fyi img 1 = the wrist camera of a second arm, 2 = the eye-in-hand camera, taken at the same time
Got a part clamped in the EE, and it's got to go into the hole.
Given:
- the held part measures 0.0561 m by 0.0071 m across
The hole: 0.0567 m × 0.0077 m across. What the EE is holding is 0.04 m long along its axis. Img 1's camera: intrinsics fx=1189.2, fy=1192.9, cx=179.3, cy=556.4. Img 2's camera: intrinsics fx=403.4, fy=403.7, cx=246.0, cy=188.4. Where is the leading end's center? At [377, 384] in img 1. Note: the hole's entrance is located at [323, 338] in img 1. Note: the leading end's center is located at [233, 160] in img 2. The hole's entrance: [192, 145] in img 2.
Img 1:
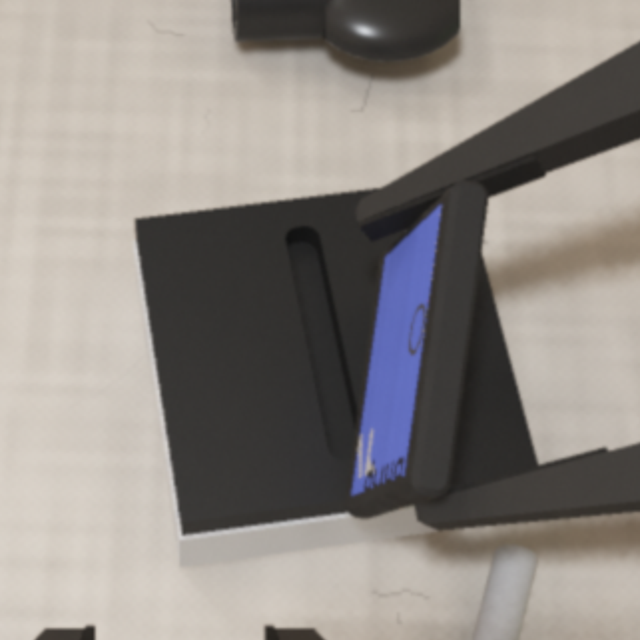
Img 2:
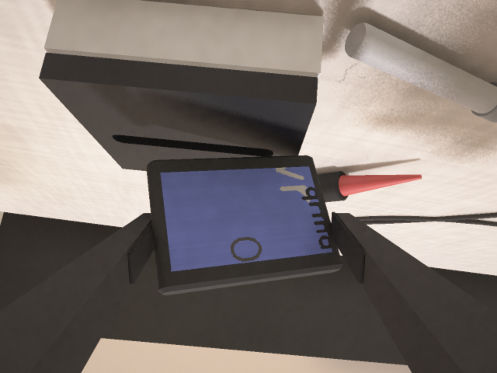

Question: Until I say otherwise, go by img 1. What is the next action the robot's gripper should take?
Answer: Tilt the part's rear end 13 degrees left and 12 degrees away from the camera, pivoting on its leading end. Twist it 16 degrees counterclockwise, as seen from its rear end. Move the part 13.2 mm left and 11.0 mm away from the camera. Then guide it straight in.
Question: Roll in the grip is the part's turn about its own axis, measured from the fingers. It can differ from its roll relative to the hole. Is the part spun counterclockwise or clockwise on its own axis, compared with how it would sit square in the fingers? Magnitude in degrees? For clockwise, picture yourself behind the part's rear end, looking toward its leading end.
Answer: clockwise, 16 degrees
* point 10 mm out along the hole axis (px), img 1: [329, 314]
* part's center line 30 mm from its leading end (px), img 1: [432, 348]
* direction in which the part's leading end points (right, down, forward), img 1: [-0.16, 0.07, 0.98]
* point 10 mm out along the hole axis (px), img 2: [188, 172]
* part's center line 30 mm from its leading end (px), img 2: [251, 249]
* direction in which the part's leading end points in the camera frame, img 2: [-0.18, -0.90, 0.39]
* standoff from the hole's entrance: 6.7 mm
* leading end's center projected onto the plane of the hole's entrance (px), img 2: [236, 142]
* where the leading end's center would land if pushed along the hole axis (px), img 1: [372, 399]
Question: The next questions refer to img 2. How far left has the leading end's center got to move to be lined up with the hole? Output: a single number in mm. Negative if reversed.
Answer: 14.4
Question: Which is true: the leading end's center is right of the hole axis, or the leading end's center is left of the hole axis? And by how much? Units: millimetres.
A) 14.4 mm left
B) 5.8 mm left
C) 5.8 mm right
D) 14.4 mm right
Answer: D
